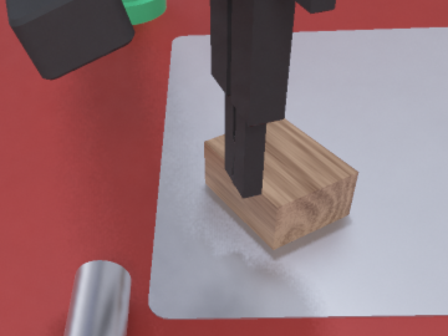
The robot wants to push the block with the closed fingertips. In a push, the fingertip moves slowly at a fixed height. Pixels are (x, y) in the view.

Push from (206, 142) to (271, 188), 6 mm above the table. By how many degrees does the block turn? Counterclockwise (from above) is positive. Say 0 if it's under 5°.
0
